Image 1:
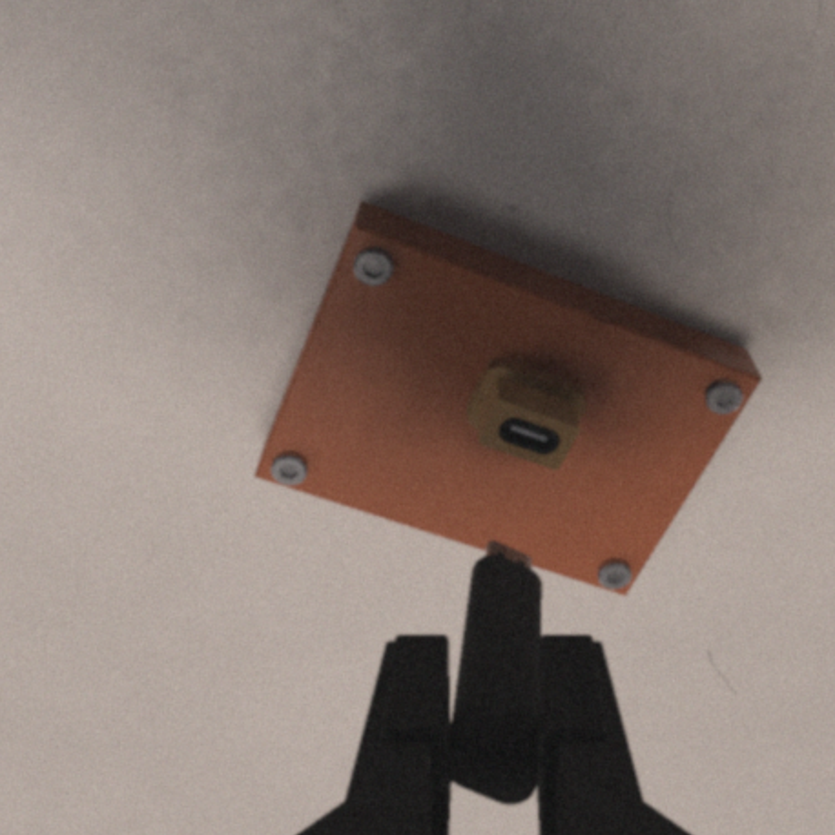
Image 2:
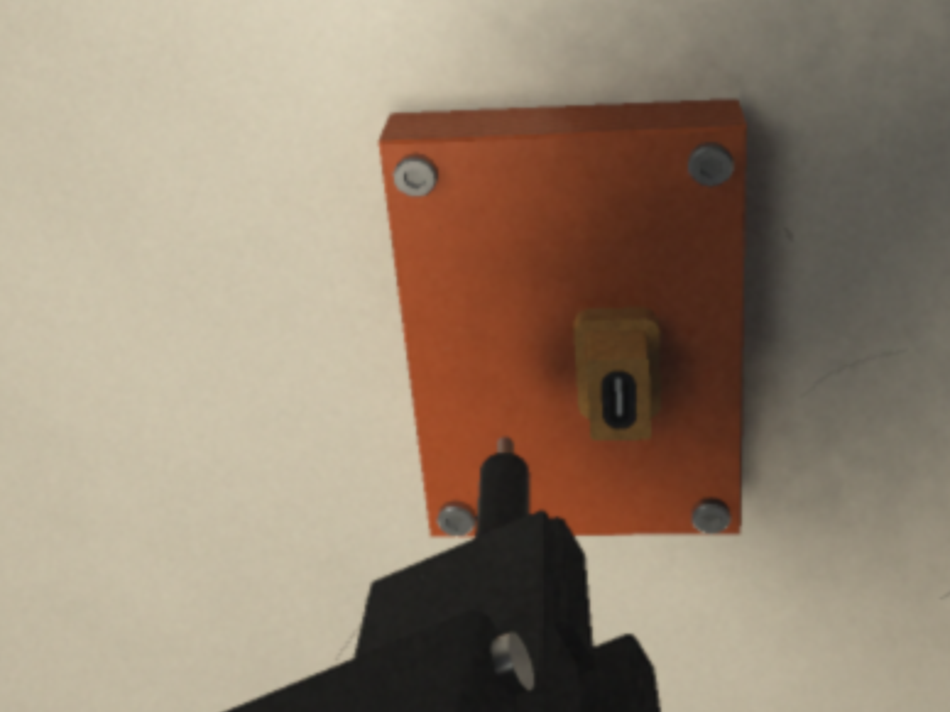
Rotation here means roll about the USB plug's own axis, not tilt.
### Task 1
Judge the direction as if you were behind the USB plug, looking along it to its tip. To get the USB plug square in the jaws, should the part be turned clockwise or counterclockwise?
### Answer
Counterclockwise
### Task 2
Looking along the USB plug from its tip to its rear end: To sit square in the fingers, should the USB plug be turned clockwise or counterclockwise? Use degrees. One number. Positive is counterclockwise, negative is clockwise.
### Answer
-25
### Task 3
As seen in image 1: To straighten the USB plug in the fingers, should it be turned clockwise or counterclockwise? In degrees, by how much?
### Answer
25° counterclockwise
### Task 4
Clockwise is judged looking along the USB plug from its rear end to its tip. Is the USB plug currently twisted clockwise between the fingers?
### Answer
Yes
